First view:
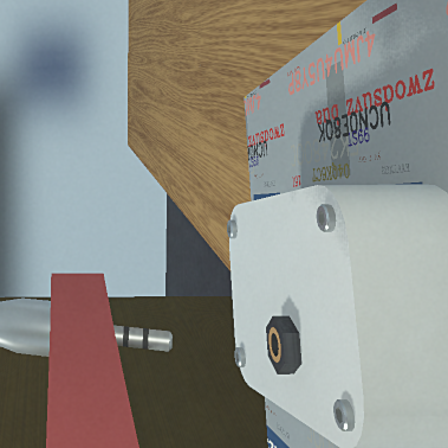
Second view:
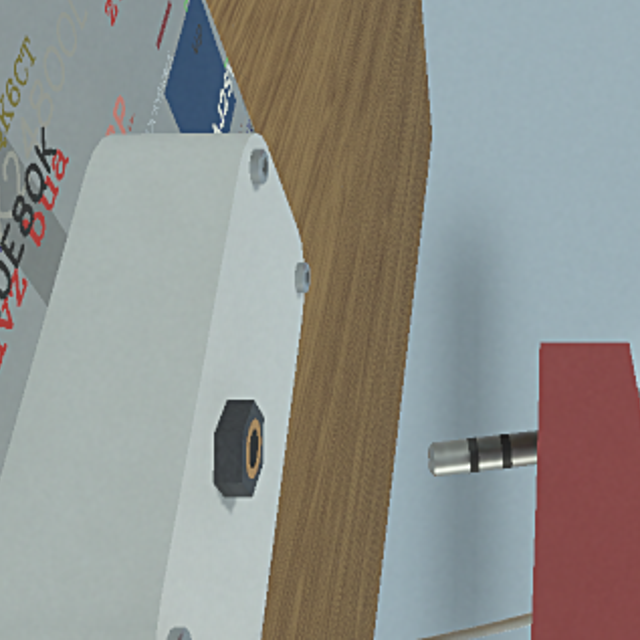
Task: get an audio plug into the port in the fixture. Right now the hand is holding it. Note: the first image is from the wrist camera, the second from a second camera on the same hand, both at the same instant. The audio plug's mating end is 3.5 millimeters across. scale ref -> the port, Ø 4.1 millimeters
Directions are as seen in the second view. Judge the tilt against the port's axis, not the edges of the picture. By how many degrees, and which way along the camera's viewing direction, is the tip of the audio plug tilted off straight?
7° toward the camera
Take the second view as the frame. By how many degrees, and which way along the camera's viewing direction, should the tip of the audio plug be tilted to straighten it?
7° away from the camera
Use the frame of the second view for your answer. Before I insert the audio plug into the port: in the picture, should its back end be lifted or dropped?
Dropped
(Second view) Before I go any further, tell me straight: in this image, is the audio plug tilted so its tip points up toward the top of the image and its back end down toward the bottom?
No
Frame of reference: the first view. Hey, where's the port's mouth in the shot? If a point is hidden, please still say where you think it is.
(274, 344)
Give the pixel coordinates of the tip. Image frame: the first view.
(171, 341)
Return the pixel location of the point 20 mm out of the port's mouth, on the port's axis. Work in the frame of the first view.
(164, 345)
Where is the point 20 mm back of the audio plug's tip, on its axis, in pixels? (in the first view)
(62, 329)
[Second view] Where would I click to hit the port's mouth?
(253, 448)
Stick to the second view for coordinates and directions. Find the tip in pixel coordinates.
(429, 460)
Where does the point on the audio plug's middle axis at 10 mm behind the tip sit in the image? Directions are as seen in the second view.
(521, 449)
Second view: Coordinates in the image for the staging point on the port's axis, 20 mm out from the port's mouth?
(440, 447)
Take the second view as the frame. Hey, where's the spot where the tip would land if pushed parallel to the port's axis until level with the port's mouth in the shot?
(253, 460)
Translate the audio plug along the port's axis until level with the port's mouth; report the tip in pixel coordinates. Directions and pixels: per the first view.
(276, 341)
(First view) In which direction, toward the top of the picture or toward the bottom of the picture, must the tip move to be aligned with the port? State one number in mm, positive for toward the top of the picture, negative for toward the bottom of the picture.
-1
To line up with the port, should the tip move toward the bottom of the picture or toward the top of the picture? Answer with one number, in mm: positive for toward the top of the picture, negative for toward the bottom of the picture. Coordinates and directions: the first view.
-1
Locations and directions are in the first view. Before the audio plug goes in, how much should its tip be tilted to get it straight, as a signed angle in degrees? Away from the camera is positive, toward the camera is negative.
+8°
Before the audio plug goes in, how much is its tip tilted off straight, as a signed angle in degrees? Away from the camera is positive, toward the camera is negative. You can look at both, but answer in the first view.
-8°
